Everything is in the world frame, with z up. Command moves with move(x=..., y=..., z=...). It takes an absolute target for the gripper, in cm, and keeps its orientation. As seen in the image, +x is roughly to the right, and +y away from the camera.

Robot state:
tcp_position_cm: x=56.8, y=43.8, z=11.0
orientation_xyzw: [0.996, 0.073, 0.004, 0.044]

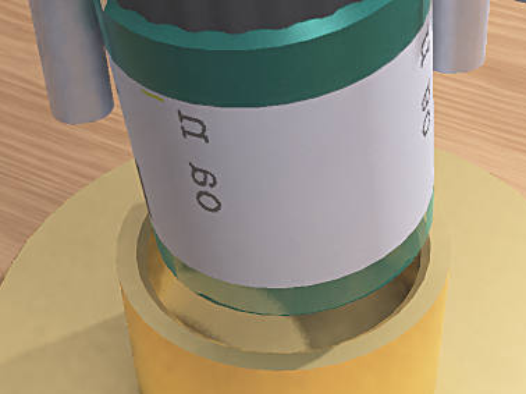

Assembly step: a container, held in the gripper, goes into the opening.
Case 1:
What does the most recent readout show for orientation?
[0.996, 0.073, 0.004, 0.044]
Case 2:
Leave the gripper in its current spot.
move(x=56.8, y=43.8, z=11.0)
